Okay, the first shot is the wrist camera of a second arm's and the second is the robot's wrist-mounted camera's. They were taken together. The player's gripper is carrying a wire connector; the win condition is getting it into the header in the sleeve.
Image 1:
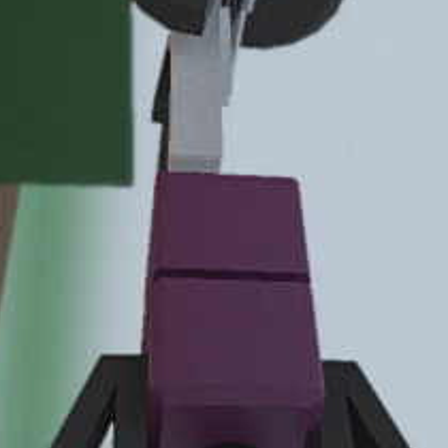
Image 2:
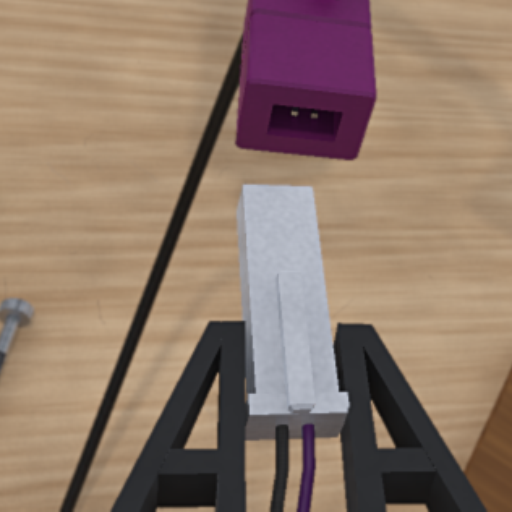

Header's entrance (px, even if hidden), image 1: (219, 236)
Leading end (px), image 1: (194, 185)
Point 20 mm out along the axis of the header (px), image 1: (214, 100)
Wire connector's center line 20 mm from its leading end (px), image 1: (194, 51)
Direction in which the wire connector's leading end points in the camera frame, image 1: [0.06, 0.63, -0.77]
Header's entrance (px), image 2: (304, 123)
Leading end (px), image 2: (274, 197)
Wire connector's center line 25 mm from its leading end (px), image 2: (293, 405)
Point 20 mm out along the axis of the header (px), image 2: (303, 262)
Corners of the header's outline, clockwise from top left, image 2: (272, 104), (343, 112), (334, 142), (266, 134)
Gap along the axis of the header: 10.3 mm
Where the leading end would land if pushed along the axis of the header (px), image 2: (276, 130)
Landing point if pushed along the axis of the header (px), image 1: (196, 260)
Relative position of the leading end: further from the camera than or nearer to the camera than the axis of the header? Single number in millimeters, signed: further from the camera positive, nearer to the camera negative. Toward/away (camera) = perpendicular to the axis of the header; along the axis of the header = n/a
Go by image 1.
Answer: 3.0
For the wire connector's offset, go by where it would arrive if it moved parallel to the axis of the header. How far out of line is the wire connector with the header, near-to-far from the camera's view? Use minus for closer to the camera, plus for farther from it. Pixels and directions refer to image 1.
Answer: +3.0 mm
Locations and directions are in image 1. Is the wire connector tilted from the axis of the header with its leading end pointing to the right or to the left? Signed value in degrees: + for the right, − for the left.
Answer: -0.9
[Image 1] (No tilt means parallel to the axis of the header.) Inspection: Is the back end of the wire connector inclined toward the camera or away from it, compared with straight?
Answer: The back end is inclined 5.7° toward the camera.
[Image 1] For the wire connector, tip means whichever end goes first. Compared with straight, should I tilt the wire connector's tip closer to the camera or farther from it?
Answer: Closer to the camera.
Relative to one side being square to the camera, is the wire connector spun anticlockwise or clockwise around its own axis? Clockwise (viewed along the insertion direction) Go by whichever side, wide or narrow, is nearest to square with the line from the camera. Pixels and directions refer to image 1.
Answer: Anticlockwise
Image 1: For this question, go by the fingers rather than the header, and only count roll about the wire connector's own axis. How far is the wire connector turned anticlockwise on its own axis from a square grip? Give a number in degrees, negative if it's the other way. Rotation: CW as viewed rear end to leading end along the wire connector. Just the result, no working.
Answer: -4.3
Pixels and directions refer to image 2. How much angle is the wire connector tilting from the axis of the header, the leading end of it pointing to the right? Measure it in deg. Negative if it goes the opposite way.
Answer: -5.7
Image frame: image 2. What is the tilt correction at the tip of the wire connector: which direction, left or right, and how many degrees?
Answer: Right, 5.7°
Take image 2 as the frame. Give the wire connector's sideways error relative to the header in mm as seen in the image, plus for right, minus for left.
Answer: -3.4 mm
